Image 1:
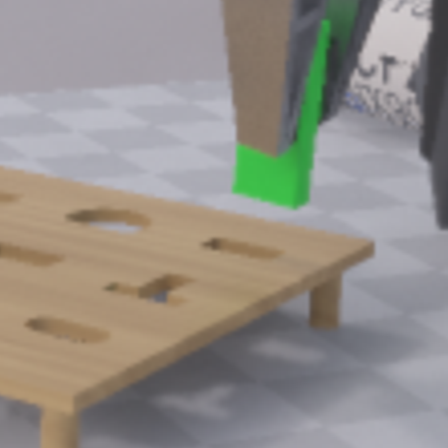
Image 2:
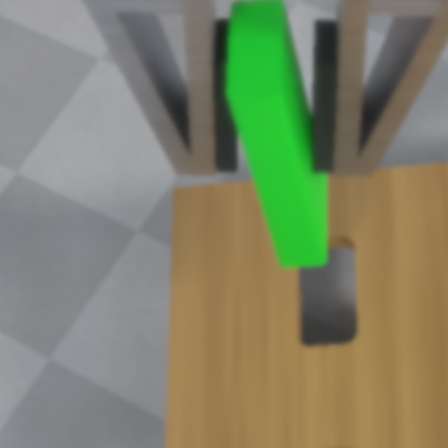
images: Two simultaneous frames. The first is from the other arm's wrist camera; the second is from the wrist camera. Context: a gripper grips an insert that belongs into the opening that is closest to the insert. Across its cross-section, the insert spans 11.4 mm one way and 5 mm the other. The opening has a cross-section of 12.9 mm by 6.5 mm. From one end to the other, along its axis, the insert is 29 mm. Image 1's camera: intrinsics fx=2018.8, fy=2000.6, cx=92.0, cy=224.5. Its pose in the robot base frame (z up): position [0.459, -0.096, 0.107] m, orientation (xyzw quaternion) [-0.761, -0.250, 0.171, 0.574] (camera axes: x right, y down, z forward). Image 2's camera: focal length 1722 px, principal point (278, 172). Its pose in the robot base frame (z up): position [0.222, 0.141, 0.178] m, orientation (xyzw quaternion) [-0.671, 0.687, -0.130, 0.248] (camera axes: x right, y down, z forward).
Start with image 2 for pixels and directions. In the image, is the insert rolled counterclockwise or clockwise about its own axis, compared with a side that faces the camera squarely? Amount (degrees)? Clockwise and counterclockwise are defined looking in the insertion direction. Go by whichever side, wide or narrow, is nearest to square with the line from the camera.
Clockwise, 14 deg

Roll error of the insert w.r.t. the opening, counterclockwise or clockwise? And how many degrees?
Clockwise, 1 deg

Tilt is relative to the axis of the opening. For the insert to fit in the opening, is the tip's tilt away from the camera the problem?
No

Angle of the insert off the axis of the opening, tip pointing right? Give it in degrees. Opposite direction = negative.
-1

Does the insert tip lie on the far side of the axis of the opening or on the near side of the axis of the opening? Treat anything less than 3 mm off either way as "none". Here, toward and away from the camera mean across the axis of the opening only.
Far side

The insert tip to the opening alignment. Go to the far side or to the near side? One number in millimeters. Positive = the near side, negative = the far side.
+4

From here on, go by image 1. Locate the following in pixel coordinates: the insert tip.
(270, 197)

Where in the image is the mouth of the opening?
(242, 248)

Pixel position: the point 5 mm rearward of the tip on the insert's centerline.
(273, 167)

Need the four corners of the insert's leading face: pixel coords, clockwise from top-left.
(230, 192), (246, 185), (310, 202), (294, 209)

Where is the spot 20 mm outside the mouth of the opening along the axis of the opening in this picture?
(248, 125)

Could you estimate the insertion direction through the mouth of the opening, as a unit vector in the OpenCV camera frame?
[-0.03, 0.96, 0.28]

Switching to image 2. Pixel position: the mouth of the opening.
(326, 290)

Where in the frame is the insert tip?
(303, 219)

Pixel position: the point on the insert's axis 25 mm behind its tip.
(262, 73)

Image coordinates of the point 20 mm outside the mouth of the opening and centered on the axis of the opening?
(297, 197)

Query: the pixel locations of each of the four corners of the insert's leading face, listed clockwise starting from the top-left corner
(280, 176), (327, 172), (327, 264), (278, 268)

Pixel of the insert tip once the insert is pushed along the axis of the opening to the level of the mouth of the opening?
(315, 259)

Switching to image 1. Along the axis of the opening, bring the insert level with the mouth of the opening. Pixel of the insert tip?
(267, 251)
